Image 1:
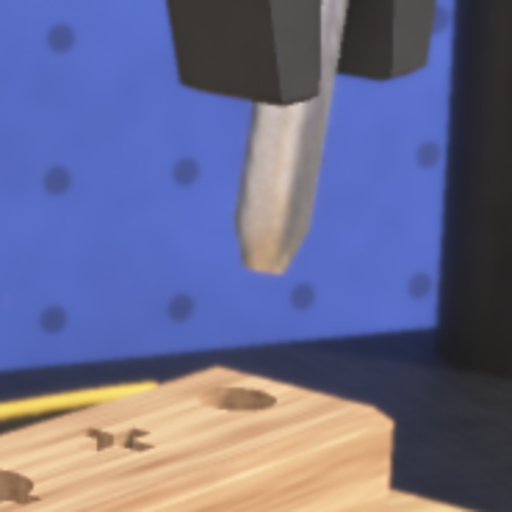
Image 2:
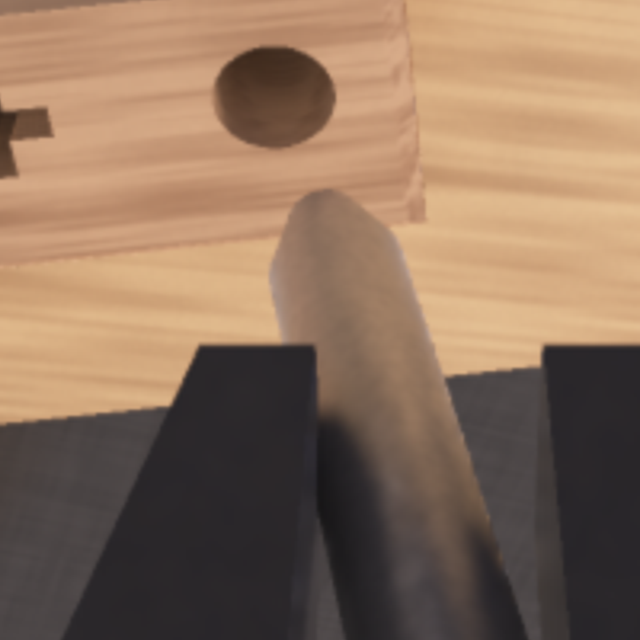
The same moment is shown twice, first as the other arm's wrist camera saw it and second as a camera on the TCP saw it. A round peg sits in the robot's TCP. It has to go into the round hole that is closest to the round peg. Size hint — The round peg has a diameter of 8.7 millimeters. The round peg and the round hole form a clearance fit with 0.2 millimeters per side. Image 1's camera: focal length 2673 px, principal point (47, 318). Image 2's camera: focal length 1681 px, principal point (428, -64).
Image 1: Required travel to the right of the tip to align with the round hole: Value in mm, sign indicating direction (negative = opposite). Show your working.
Tip at (263, 269), round hole at (236, 399)
Gap along the axis ≈ 14.5 mm
Pushed straight in, it lands at (257, 393)
Its miss has a component of 20.9 px to the right
Scale that way ≈ 8.87 px/mm
Offset = 20.9 / 8.87 = 2.4 mm
Answer: -2.4
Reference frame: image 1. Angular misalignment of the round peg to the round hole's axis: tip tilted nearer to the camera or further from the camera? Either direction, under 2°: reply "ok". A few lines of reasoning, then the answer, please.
Tip at (263, 269)
10 mm back along its center line: (278, 181)
If it were straight, that would be at (267, 182)
The difference has a component of 2.2 px further from the camera
At about 1.91 px/mm, that's 2.2 / 1.91 = 1.2 mm
Its back end leans asin(1.2 / 10) = 7° that way, so its tip points nearer to the camera
Answer: nearer
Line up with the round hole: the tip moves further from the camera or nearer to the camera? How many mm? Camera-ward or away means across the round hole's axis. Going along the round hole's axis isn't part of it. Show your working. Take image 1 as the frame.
Image 1: tip at (263, 269), round hole at (236, 399)
Image 2: tip at (323, 218), round hole at (274, 98)
Let g be the gap along the axis, d the offset away from image 1's camera, and s the offset to the right in image 1
s ≈ 2.4 mm
In image 1 it looks 14.7 mm out along the axis: 0.96 g + 0.29 d = 14.7
In image 2 it looks 7.9 mm out along the axis: 0.56 g - 0.6 d + 0.58 s = 7.9
Solving: g = 14.5 mm, d = 2.7 mm
Answer: 2.7 mm nearer
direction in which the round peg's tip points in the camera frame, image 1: [-0.15, 0.98, 0.16]
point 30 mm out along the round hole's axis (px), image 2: (263, 386)
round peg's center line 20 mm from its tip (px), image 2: (381, 438)
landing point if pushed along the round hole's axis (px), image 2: (322, 96)
